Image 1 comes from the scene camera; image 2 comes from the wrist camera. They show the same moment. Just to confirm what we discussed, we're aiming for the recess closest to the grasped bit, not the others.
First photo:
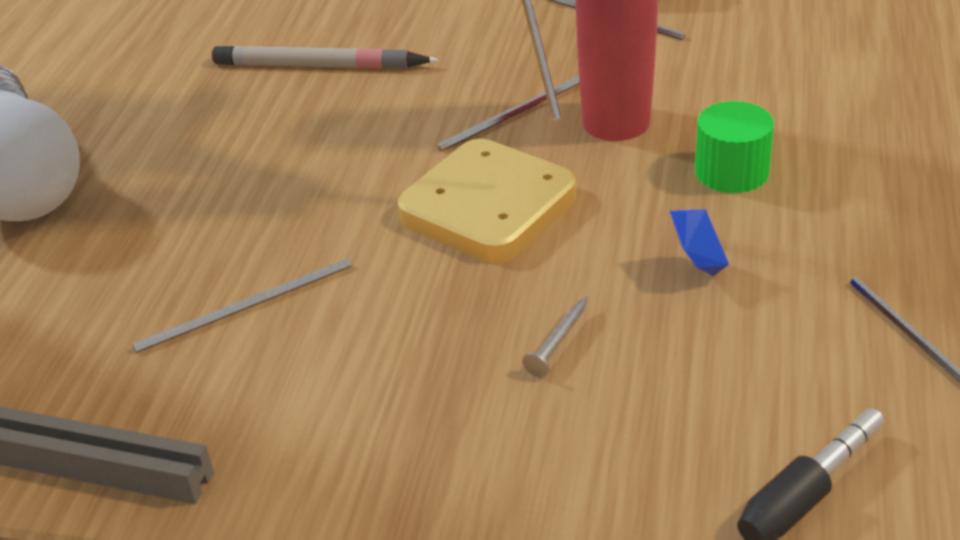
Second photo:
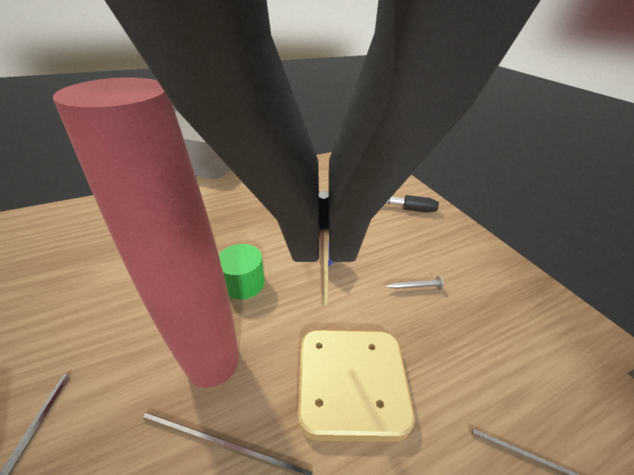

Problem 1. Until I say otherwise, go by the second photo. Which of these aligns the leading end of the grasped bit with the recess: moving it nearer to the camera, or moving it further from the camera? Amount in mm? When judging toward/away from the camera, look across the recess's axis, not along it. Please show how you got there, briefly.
The second photo: tip at (324, 302), recess at (319, 345)
The first photo: tip at (556, 118), recess at (547, 177)
Let g be the gap along the axis, d the offset away from the second photo's camera, and s the offset to the right in the second photo
s ≈ 1.0 mm
In the second photo it looks 18.9 mm out along the axis: 0.5 g + 0.86 d - 0.01 s = 18.9
In the first photo it looks 19.6 mm out along the axis: 0.81 g - 0.37 d - 0.45 s = 19.6
Solving: g = 27.5 mm, d = 6.0 mm
Answer: 6.0 mm nearer
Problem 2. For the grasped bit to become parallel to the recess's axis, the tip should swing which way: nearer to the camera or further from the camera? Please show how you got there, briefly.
If it were straight, the grasped bit would be seen about 38° from end-on
It's seen about 21° from end-on
Its top leans 38 - 21 = 17° nearer to the camera, so its tip points further from the camera
Answer: nearer
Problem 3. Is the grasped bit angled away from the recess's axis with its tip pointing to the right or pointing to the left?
right
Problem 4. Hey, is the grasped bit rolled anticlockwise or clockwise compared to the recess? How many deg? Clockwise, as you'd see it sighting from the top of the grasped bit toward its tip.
Unclear from this view: somewhere between 28 deg clockwise and 5 deg anticlockwise. A closer look or another angle would help.
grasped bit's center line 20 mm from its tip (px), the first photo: (542, 63)
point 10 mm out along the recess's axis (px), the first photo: (546, 153)
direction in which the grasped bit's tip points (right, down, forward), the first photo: [0.26, 0.86, 0.43]
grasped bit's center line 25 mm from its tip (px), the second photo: (324, 280)
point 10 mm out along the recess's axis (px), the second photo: (319, 334)
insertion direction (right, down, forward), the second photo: [-0.03, 0.76, 0.65]
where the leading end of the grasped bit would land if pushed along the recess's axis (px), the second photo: (321, 335)
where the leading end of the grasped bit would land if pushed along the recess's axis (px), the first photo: (558, 184)
